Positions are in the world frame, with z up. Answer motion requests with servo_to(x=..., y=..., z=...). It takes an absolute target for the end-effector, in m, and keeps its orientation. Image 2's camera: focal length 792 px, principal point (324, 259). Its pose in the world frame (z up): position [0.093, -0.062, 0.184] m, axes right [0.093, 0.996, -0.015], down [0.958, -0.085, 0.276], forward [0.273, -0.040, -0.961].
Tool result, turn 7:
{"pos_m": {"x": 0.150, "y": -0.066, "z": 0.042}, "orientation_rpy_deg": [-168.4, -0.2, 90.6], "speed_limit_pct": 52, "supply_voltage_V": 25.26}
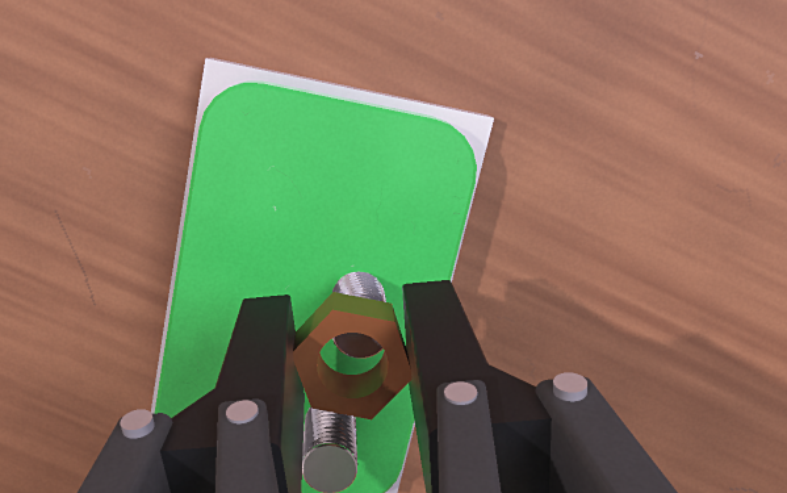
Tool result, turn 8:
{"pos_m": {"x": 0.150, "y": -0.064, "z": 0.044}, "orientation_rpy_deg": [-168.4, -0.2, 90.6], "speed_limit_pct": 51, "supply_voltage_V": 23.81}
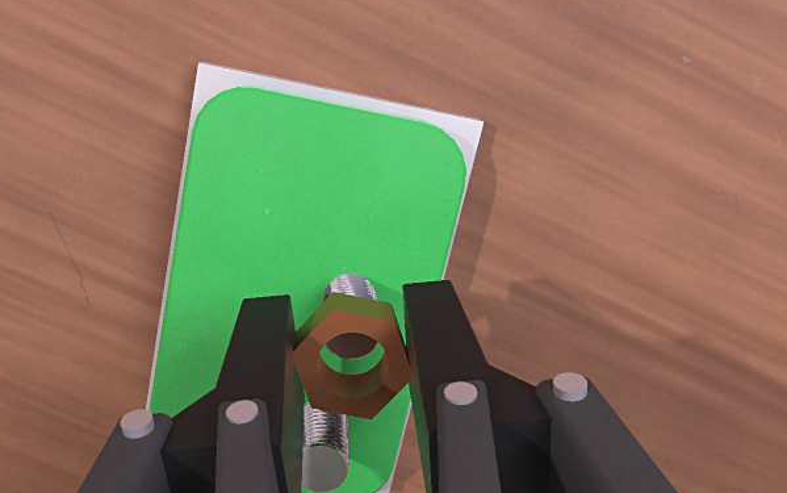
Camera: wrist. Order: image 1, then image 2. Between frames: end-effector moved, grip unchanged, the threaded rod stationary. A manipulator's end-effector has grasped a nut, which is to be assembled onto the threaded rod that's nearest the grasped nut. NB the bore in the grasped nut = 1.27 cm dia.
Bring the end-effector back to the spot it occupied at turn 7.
servo_to(x=0.150, y=-0.066, z=0.042)
